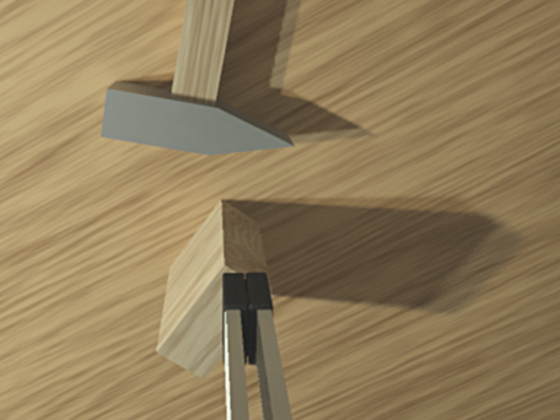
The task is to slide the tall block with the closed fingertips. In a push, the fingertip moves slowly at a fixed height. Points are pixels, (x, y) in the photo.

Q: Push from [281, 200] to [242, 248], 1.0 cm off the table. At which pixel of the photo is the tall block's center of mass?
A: [213, 279]

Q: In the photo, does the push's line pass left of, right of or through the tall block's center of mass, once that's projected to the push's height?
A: Right of it

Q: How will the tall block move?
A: It slides, and turns clockwise by about 15° (seen from above).
